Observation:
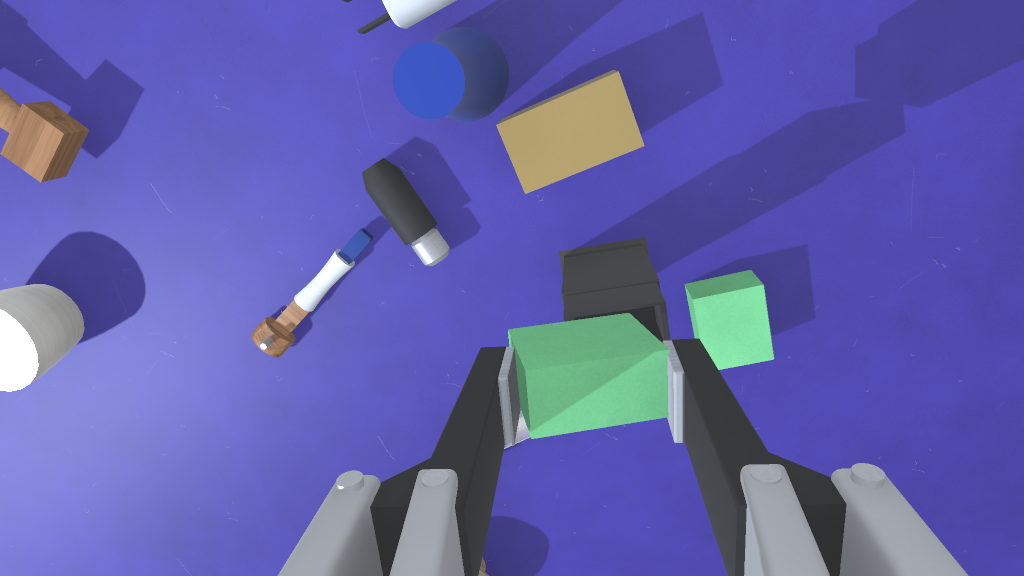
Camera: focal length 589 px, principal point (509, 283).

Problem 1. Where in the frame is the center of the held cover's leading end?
(570, 350)
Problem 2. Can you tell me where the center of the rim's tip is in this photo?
(617, 331)
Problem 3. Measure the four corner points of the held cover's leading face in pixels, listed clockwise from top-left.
(507, 329), (628, 312), (630, 370), (513, 387)
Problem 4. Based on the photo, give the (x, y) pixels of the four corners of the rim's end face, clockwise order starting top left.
(563, 316), (665, 301), (671, 345), (570, 359)
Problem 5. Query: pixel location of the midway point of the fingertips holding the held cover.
(589, 375)
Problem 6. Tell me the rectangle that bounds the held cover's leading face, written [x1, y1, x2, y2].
[507, 312, 630, 387]
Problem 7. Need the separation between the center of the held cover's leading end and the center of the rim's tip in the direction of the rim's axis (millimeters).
19
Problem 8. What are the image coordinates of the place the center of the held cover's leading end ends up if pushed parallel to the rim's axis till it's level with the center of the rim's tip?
(571, 327)
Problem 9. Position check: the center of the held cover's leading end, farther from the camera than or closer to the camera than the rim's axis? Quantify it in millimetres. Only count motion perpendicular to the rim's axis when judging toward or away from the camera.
2 mm closer
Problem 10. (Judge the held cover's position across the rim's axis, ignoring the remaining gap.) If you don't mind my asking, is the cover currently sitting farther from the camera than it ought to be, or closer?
closer
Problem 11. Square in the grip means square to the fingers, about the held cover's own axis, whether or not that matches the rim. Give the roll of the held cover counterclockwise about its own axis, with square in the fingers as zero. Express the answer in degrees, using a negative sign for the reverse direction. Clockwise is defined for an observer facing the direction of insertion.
0
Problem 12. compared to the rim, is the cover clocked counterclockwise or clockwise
clockwise
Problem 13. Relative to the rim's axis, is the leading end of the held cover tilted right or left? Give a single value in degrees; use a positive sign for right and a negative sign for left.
-15
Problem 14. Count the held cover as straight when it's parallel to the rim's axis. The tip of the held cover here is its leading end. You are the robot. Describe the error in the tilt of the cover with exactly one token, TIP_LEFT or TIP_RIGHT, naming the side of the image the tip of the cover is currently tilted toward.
TIP_LEFT
